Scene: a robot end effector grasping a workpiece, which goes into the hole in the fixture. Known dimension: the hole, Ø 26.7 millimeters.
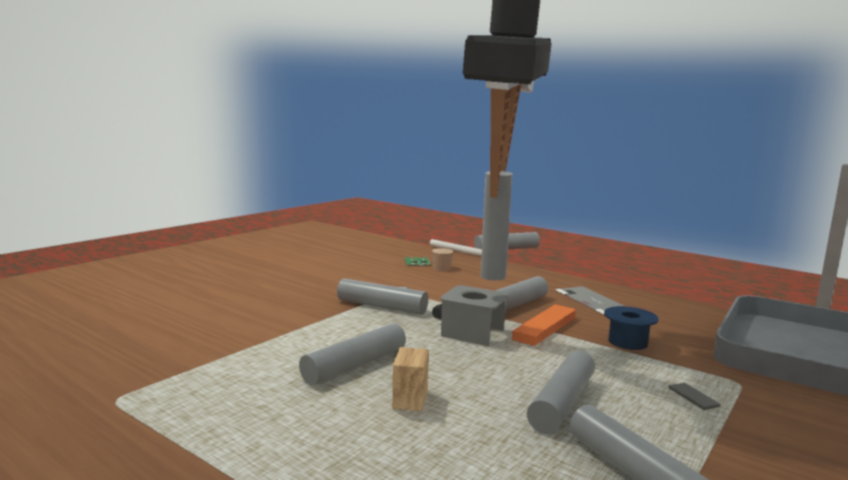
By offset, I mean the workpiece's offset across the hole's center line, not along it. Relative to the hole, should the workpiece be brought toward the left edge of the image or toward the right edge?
It should be brought toward the left edge.
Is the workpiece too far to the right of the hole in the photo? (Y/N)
Y
